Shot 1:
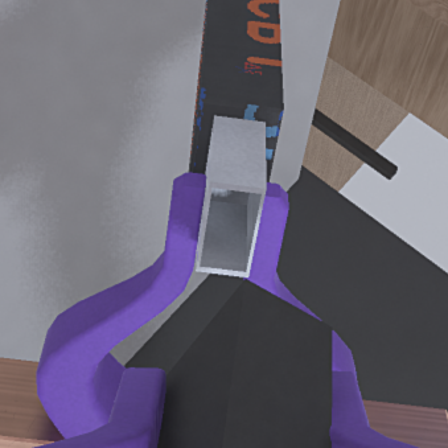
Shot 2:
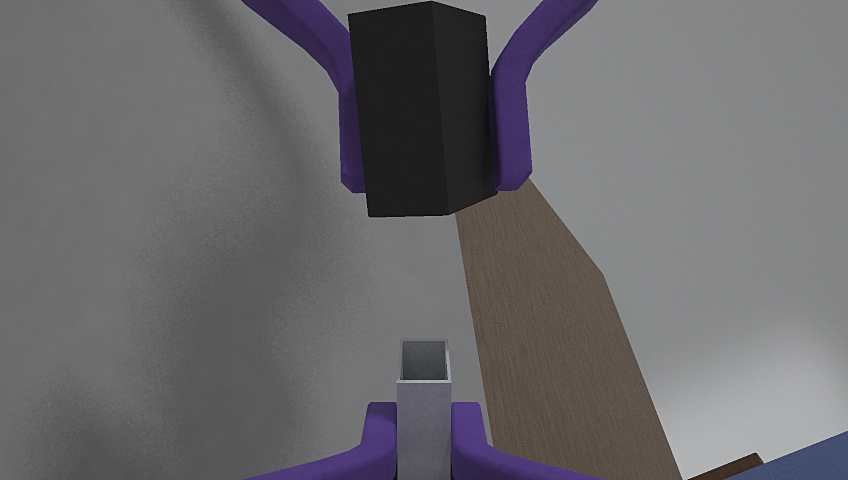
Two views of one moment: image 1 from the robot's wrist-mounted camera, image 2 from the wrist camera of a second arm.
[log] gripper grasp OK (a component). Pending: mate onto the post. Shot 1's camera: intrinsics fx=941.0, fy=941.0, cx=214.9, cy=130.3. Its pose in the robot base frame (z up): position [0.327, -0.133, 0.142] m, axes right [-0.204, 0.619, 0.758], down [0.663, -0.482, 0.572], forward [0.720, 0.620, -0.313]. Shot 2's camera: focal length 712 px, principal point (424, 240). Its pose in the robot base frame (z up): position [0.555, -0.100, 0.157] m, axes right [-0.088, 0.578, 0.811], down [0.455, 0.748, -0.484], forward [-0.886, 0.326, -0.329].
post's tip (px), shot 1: (229, 231)
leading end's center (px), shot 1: (242, 356)
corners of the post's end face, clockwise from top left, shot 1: (209, 181), (266, 188), (248, 277), (195, 271)
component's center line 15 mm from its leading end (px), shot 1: (231, 436)
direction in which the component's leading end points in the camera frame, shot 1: [0.11, -0.48, 0.87]
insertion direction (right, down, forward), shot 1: [0.04, -0.56, 0.83]
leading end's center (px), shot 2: (437, 205)
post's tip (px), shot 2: (424, 359)
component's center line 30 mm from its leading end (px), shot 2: (422, 26)
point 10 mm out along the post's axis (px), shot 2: (424, 307)
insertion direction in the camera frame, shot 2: [0.00, 0.97, 0.25]
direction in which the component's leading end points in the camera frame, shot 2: [0.09, 0.98, 0.17]
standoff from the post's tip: 28.2 mm
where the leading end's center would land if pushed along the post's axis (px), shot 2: (436, 357)
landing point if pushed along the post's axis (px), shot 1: (244, 228)
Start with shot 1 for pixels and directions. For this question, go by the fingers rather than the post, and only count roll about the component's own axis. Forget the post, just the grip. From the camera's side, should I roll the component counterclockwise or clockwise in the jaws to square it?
counterclockwise
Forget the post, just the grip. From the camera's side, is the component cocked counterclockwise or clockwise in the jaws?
clockwise
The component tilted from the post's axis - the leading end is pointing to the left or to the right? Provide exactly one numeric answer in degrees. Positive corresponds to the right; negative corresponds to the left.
+4
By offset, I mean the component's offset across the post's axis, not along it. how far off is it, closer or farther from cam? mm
closer, 0.6 mm
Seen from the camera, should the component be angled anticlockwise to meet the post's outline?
Yes
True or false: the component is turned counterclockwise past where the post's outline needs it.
False
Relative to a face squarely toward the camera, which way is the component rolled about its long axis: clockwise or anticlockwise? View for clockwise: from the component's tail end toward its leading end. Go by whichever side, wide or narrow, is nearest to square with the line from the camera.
clockwise
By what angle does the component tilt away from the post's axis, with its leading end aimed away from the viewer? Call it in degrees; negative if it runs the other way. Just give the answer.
+5
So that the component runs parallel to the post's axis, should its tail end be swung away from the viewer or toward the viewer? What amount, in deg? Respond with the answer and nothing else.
away, 5°
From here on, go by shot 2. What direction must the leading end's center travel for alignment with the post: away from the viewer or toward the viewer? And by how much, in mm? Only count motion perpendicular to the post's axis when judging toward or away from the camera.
toward, 0.9 mm
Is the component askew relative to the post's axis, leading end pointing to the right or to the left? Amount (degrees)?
right, 5°
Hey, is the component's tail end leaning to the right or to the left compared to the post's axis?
left
